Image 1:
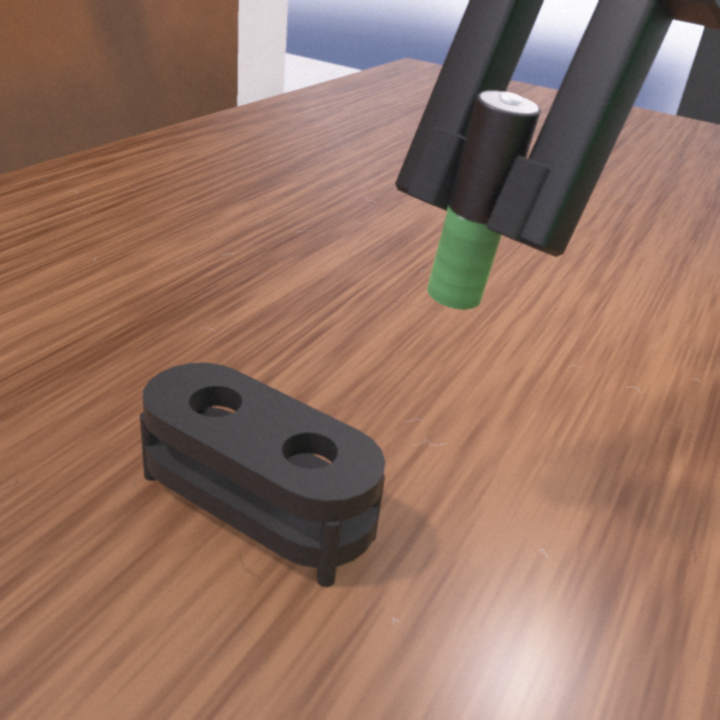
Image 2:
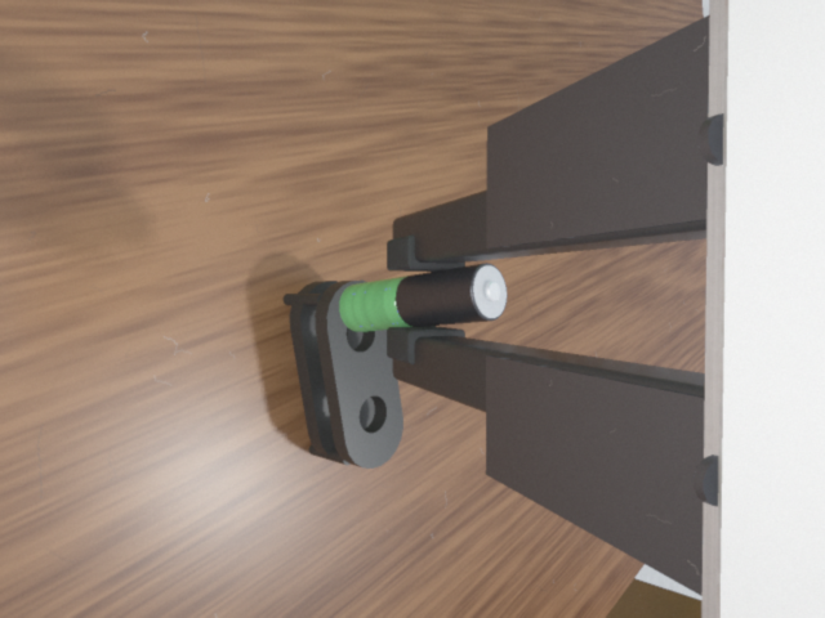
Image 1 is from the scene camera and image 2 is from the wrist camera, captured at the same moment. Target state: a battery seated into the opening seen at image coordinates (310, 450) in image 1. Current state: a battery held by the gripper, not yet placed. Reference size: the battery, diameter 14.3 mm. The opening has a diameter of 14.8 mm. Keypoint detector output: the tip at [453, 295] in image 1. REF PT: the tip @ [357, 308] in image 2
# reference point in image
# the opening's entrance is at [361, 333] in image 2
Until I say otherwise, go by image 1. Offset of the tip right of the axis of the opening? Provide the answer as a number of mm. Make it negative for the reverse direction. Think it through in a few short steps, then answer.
Tip at [453, 295], opening at [310, 450]
Gap along the axis ≈ 39.7 mm
Pushed straight in, it lands at [430, 418]
Its miss has a component of 115.2 px right
Scale that way ≈ 3.66 px/mm
Offset = 115.2 / 3.66 = 31.5 mm
So: 31.5

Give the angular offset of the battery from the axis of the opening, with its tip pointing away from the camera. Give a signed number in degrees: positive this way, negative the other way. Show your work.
Tip at [453, 295]
50 mm back along its center line: [509, 101]
If it were straight, that would be at [490, 95]
The difference has a component of 3.3 px toward the camera
At about 1.12 px/mm, that's 3.3 / 1.12 = 2.9 mm
Its back end leans asin(2.9 / 50) = 3° that way, so its tip points away from the camera
So: 3

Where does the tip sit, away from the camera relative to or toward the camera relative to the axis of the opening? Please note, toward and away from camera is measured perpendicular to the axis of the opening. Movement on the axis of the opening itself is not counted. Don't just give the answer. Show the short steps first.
Image 1: tip at [453, 295], opening at [310, 450]
Image 2: tip at [357, 308], opening at [361, 333]
Let g be the gap along the axis, d the offset away from image 1's camera, and s the offset to the right in image 1
s ≈ 31.4 mm
In image 1 it looks 42.0 mm out along the axis: 0.77 g + 0.63 d - 0.06 s = 42.0
In image 2 it looks -1.7 mm out along the axis: 0.66 g - 0.53 d - 0.53 s = -1.7
Solving: g = 39.7 mm, d = 21.2 mm
So: Away
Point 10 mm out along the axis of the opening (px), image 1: [312, 419]
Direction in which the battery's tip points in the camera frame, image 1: [-0.17, 0.79, 0.59]
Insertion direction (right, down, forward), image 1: [-0.10, 0.84, 0.54]
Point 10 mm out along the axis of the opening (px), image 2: [378, 334]
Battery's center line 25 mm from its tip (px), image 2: [417, 300]
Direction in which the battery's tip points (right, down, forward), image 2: [-0.71, 0.08, 0.70]
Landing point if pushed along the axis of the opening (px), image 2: [281, 305]

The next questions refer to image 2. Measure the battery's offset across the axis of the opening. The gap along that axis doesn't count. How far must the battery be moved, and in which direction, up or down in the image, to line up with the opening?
8.4 mm down

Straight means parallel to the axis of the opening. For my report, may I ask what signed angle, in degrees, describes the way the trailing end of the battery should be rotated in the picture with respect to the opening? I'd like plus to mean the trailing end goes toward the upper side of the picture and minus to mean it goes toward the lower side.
-6°

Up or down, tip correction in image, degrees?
Up 6°
